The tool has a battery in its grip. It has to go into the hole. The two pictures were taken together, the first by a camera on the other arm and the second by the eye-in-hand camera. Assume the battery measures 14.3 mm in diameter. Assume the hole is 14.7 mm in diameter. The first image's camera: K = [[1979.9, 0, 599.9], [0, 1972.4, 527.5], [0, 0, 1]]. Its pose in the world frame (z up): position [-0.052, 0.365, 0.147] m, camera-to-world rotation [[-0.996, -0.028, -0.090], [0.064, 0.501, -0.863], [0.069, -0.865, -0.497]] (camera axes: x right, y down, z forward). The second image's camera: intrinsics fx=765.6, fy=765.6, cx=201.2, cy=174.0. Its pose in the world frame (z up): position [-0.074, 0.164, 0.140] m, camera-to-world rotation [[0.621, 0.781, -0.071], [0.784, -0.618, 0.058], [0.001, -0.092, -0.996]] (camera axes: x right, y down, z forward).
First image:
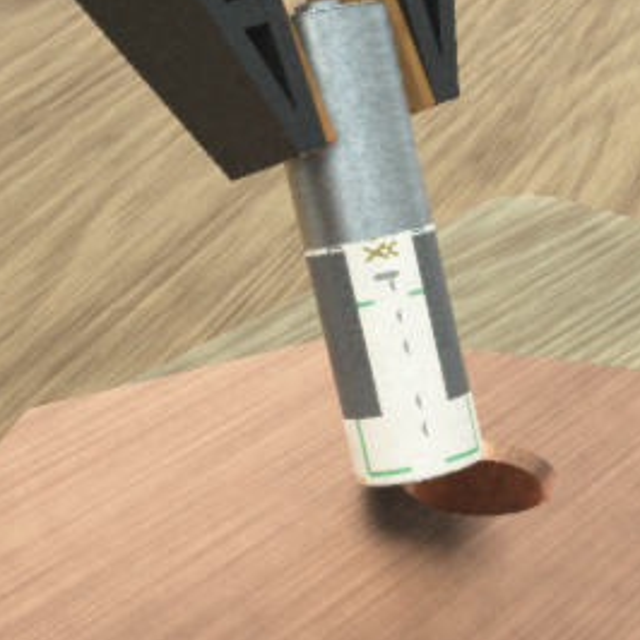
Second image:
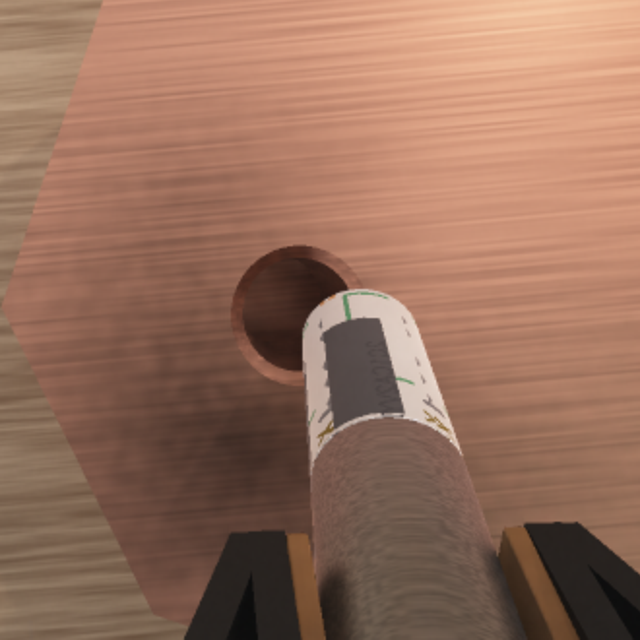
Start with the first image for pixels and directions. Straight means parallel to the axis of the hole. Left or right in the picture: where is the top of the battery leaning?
Left
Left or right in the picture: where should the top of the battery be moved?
Right
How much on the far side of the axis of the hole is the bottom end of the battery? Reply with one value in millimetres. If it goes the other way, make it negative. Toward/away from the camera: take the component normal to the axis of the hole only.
-3.9
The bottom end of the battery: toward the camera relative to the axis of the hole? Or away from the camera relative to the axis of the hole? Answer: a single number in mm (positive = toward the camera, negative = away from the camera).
+3.9
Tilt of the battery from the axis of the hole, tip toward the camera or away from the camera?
Toward
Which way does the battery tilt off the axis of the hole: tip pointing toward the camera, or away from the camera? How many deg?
19 deg toward
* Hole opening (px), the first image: (479, 477)
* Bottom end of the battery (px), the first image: (421, 470)
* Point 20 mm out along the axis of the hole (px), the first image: (486, 315)
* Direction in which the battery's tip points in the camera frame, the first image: [0.20, 0.96, 0.21]
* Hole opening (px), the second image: (300, 315)
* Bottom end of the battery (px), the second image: (359, 339)
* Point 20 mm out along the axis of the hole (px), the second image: (325, 333)
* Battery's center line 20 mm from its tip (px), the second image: (380, 441)
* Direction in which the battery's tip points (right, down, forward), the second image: [0.09, -0.30, 0.95]
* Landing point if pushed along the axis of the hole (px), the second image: (355, 337)
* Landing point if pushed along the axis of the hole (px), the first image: (421, 491)
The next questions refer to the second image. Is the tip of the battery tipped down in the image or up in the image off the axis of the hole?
Up
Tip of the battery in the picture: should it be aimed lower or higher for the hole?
lower
